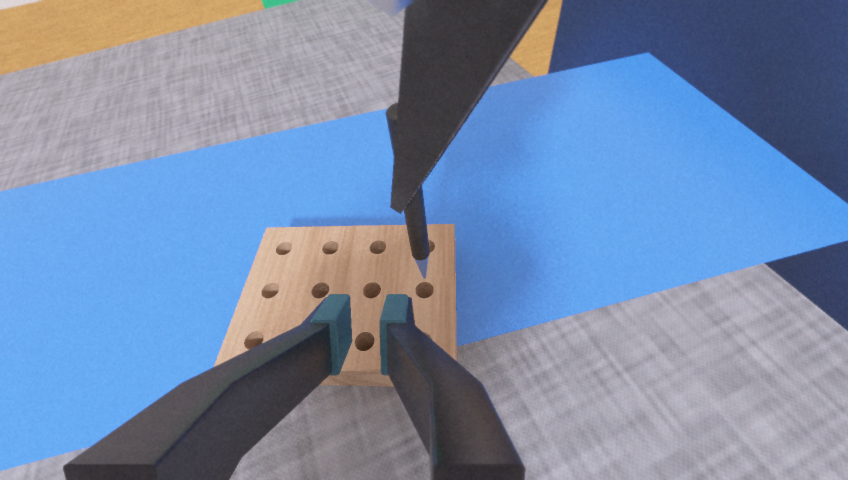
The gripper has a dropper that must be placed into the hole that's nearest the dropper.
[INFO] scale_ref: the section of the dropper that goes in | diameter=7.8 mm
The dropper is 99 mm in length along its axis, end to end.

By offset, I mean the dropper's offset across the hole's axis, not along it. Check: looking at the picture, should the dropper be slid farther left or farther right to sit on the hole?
Farther left
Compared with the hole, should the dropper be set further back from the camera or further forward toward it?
Further forward
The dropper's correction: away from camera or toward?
Toward the camera.
